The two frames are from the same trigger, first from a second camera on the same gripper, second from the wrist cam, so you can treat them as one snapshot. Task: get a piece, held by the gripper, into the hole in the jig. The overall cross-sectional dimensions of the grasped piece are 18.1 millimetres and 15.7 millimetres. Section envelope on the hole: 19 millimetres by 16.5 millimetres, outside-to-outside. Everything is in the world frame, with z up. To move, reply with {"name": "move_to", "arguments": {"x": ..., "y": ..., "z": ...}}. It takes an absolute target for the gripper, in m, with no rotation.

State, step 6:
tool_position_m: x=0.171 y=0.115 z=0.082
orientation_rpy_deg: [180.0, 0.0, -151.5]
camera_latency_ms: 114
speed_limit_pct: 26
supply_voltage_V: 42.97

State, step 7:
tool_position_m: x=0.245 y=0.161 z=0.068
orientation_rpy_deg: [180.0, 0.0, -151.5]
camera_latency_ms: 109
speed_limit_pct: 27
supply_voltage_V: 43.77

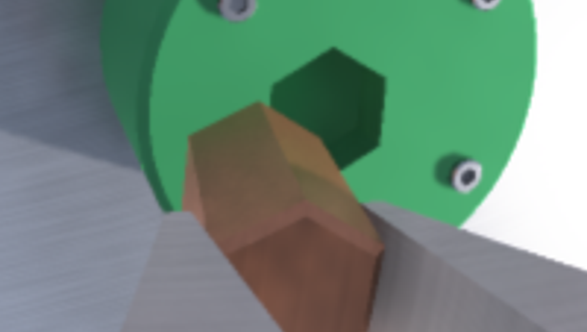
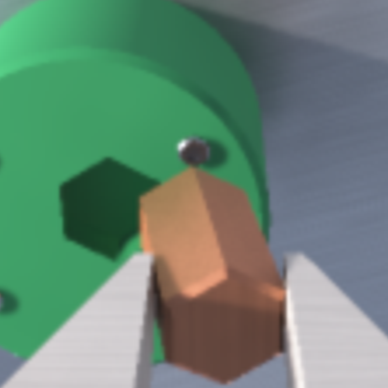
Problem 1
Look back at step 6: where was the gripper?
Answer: x=0.171 y=0.115 z=0.082
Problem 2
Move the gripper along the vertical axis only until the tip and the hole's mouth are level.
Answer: {"name": "move_to", "arguments": {"x": 0.245, "y": 0.161, "z": 0.059}}
